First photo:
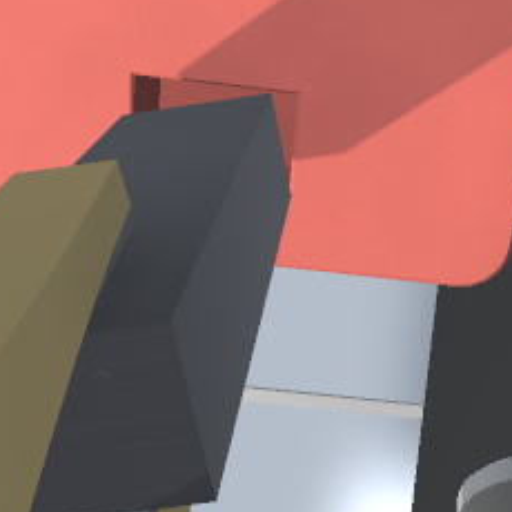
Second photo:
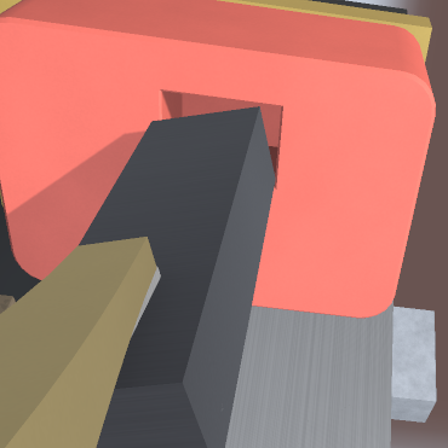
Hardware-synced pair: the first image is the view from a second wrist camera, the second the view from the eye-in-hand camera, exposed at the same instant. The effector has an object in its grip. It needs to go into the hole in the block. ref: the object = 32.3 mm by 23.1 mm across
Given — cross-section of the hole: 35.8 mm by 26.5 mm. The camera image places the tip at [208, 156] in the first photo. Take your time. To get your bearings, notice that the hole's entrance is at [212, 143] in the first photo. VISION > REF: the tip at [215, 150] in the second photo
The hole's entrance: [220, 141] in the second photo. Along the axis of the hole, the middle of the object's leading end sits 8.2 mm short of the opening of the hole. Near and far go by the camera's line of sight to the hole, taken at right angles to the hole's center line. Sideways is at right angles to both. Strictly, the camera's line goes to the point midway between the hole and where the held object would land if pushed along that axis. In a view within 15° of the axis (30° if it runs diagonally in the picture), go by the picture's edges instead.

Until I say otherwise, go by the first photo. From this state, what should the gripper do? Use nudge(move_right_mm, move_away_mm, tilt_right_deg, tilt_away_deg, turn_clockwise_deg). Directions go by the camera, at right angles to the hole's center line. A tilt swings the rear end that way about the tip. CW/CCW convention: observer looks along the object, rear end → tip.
nudge(-0.4, -0.4, 0, 0, 16)

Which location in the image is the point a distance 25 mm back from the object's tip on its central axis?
[189, 190]

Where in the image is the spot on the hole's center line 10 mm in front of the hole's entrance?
[206, 156]

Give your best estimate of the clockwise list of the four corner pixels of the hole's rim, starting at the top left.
[133, 75], [297, 95], [287, 208], [130, 190]

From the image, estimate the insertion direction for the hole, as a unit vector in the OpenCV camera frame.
[-0.02, -0.40, 0.92]

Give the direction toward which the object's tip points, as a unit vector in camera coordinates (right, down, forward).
[-0.02, -0.39, 0.92]

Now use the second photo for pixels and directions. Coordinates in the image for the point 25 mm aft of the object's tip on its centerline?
[201, 189]

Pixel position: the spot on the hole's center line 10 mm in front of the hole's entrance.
[214, 155]

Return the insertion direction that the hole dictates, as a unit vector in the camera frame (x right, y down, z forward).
[0.02, -0.61, 0.79]

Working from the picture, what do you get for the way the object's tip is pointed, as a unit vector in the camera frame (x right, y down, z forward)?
[0.02, -0.62, 0.78]

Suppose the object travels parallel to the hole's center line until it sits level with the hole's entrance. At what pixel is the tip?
[219, 140]

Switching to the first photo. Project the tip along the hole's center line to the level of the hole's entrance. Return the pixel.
[213, 146]
